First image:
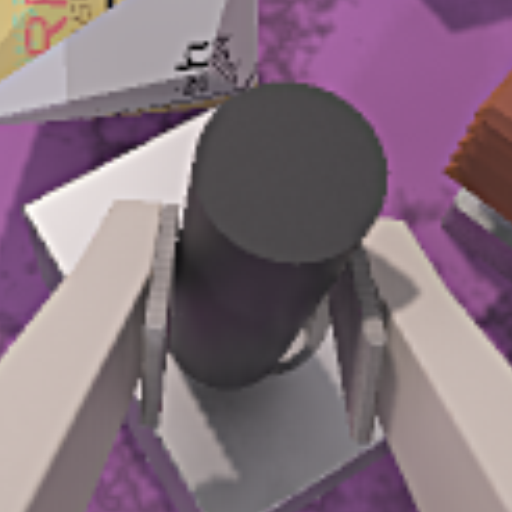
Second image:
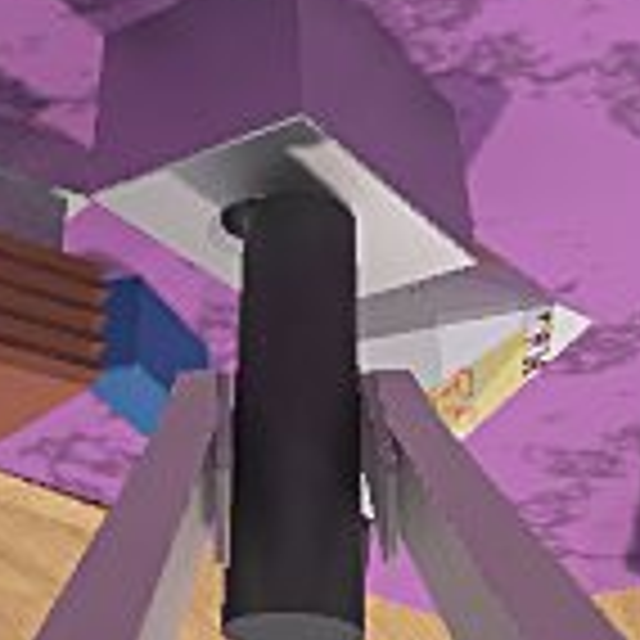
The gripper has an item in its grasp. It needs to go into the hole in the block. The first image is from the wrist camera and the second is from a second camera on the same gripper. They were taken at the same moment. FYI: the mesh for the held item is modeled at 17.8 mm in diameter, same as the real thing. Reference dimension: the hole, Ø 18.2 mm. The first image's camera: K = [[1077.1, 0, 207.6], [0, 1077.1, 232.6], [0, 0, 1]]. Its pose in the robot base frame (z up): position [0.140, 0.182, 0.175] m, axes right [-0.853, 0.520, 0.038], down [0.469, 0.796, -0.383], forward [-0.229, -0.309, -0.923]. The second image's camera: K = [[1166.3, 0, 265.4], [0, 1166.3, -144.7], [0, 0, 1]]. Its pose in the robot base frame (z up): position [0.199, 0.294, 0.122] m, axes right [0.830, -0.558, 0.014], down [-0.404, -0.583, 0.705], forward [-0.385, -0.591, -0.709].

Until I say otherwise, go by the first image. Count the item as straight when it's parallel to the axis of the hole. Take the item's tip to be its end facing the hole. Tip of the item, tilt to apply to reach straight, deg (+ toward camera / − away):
2°
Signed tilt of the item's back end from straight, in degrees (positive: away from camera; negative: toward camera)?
-2°
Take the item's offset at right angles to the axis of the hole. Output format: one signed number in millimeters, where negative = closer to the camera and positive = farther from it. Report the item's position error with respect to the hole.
-4.6
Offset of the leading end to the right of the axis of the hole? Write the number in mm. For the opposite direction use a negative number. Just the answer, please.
-3.1
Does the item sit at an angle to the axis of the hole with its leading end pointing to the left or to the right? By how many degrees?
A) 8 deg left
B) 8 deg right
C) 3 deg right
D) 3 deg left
D
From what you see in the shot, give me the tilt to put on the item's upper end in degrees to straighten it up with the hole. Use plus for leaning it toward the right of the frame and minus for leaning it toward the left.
-3°
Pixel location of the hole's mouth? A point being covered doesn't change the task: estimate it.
(254, 301)
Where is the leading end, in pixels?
(227, 326)
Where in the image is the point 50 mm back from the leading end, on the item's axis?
(281, 194)
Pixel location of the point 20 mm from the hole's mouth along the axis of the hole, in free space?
(267, 249)
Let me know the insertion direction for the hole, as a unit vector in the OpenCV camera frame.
[-0.04, 0.38, 0.92]
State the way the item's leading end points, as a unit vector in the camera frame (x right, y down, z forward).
[-0.09, 0.33, 0.94]
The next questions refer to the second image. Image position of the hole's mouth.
(275, 230)
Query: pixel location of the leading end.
(300, 222)
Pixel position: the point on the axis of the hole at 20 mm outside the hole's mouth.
(278, 355)
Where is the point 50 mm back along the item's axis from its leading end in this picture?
(293, 578)
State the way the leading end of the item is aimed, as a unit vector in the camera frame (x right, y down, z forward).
[0.04, -0.67, 0.74]
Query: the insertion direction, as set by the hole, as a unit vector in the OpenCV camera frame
[-0.01, -0.71, 0.71]
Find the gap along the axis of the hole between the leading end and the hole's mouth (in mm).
0.8 mm
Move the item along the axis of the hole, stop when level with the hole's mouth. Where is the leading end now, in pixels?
(299, 217)
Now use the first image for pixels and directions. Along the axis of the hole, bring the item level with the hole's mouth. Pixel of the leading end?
(226, 327)
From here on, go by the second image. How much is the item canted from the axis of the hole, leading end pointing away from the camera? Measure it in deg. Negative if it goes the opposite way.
3
